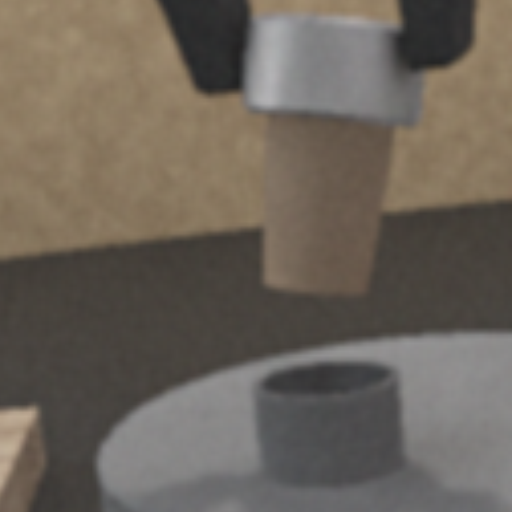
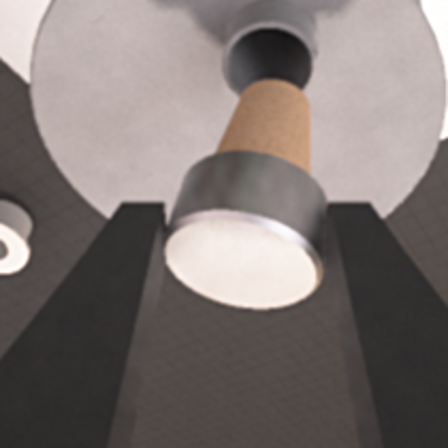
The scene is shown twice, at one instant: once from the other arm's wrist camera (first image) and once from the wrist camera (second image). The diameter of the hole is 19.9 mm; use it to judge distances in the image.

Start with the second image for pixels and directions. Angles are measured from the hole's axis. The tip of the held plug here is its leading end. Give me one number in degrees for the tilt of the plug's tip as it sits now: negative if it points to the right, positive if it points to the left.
-7°
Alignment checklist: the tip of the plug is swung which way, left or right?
right
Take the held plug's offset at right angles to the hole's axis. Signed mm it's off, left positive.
-1 mm
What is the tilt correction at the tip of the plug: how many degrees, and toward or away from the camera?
8° away from the camera
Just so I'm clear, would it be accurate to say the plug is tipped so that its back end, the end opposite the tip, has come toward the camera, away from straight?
No
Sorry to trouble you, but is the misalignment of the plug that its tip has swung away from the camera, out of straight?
No
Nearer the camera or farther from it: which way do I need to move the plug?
Nearer the camera.
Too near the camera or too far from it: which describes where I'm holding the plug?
Too far from it.
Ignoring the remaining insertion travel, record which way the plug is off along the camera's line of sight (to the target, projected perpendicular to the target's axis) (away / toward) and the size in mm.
Away, 3 mm
